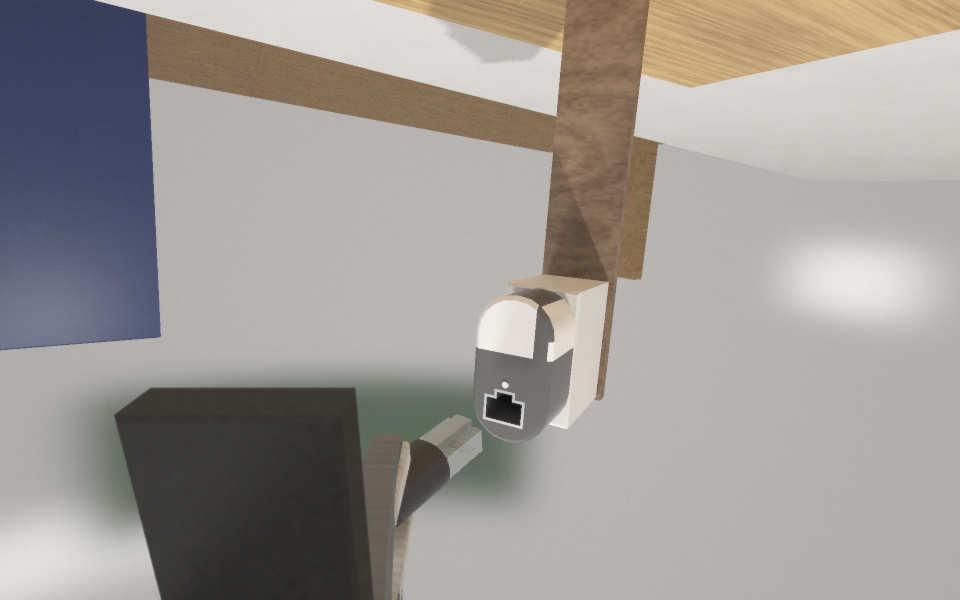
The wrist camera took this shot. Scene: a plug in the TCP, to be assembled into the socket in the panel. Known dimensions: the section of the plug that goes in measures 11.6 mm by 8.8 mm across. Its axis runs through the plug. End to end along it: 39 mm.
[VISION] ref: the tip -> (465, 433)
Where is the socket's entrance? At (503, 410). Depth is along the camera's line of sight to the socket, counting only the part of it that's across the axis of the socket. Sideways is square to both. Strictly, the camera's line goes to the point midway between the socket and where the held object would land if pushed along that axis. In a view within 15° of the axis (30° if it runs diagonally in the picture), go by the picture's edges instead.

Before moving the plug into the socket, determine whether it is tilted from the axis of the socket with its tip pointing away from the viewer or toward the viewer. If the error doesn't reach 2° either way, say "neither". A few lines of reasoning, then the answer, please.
If it were straight, the plug would be seen about 36° from end-on
It's seen about 50° from end-on
Its rear end leans 50 - 36 = 14° away from the viewer, so its tip points toward the viewer
=> toward

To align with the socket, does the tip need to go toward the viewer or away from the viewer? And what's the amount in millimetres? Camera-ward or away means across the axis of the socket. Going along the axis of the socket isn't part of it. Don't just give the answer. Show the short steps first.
Tip at (465, 433), socket at (503, 410)
Gap along the axis ≈ 17.7 mm
Pushed straight in, it lands at (493, 413)
Its miss has a component of 9.8 px away from the viewer
Scale that way ≈ 2.77 px/mm
Offset = 9.8 / 2.77 = 3.5 mm
=> toward, 3.5 mm

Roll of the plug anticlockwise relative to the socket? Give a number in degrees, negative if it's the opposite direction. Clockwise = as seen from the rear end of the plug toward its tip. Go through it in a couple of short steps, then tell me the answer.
Across its tip, its midline runs from (449, 426) to (482, 439)
Matched to the socket, that would run from (449, 426) to (482, 439)
So it's rolled about 0°
=> 0
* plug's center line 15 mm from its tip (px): (430, 461)
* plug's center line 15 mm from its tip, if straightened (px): (437, 453)
